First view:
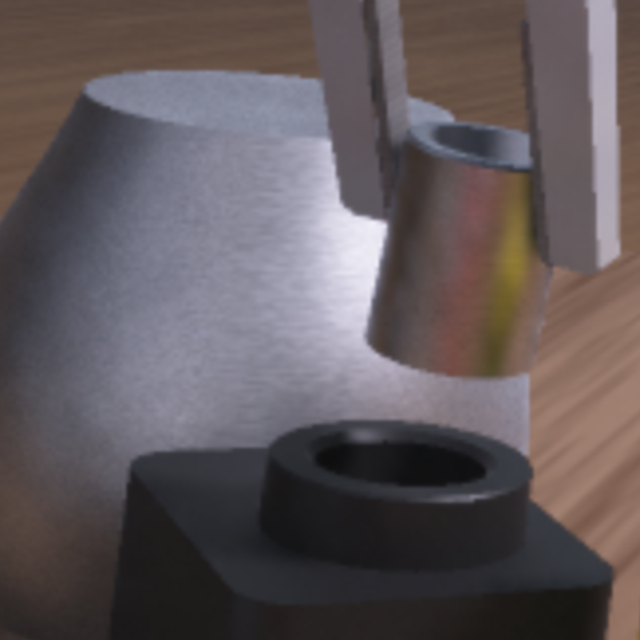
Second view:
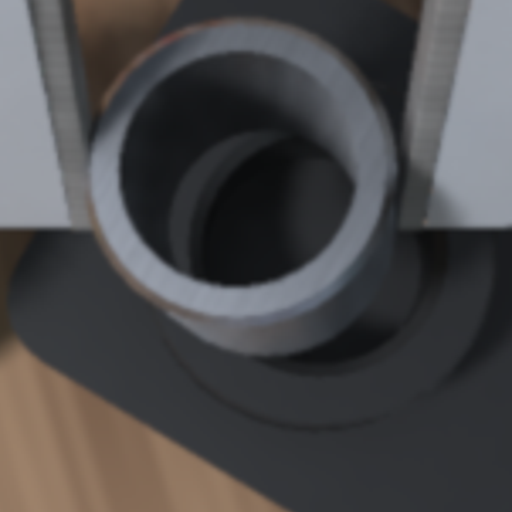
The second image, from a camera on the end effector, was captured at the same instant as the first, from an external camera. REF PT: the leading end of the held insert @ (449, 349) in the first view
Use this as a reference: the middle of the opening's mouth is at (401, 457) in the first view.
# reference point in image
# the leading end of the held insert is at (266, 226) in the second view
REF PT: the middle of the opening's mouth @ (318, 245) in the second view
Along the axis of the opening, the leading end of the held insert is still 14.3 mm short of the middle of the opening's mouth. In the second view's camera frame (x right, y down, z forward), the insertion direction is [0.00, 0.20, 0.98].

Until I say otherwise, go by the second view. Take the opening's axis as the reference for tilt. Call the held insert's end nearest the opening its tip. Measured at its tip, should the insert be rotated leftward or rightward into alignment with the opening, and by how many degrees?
Leftward, 5°
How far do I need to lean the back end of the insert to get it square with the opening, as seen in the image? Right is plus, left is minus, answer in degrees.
5°
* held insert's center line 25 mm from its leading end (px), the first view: (490, 149)
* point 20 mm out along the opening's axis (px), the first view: (422, 294)
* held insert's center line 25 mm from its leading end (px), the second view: (238, 169)
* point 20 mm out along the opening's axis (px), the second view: (330, 210)
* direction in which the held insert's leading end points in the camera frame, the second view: [0.09, 0.20, 0.98]
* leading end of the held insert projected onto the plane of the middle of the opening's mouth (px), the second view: (264, 250)
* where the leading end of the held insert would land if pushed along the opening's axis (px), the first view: (435, 466)
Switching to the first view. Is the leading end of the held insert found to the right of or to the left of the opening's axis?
right
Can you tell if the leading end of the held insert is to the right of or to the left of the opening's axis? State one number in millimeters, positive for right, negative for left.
4.1
